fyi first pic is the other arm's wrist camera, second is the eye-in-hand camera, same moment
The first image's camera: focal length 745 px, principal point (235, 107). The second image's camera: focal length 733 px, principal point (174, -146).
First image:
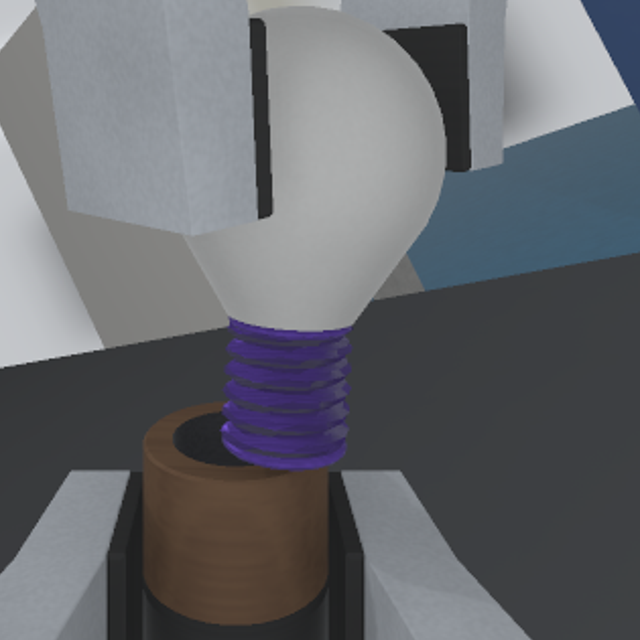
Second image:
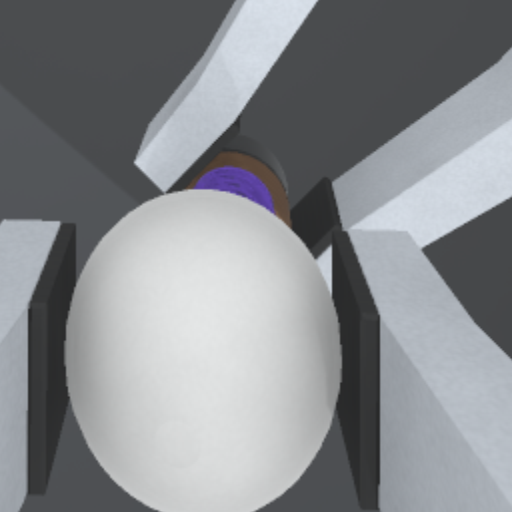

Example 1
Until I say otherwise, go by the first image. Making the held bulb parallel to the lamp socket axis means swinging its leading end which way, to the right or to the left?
right
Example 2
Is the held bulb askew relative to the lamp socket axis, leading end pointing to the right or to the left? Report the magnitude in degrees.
3 degrees left
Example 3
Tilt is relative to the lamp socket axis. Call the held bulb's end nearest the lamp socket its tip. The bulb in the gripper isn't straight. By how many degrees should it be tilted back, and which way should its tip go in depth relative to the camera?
3°, tip away from the camera
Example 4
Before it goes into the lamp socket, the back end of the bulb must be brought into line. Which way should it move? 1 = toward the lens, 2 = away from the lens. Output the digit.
1
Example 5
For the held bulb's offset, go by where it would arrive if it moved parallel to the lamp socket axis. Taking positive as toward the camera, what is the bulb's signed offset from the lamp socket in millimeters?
+8.3 mm
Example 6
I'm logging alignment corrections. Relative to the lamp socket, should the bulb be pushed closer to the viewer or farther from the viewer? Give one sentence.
It should be pushed farther from the viewer.
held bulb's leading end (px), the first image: (283, 445)
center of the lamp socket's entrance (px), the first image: (235, 436)
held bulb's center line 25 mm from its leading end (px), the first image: (293, 255)
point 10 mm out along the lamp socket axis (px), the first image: (235, 366)
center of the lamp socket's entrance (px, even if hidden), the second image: (226, 254)
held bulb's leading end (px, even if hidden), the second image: (232, 207)
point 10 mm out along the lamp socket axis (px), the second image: (224, 283)
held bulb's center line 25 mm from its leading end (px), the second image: (215, 280)
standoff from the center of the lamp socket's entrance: 2.5 mm
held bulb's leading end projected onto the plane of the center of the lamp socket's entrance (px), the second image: (232, 201)
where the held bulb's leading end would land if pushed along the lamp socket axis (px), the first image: (283, 464)
